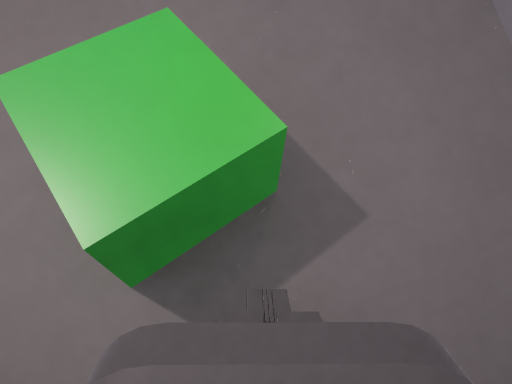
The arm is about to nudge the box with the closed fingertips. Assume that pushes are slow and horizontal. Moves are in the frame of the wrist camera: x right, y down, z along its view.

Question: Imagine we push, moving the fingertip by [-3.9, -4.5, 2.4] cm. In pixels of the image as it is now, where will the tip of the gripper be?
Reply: [193, 203]

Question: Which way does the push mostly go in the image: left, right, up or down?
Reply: up

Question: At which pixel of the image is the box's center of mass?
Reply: [150, 141]

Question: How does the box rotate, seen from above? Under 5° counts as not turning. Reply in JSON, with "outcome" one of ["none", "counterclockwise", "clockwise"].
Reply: {"outcome": "none"}

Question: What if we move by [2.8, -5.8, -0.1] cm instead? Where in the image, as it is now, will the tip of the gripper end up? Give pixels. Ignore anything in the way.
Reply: [325, 178]
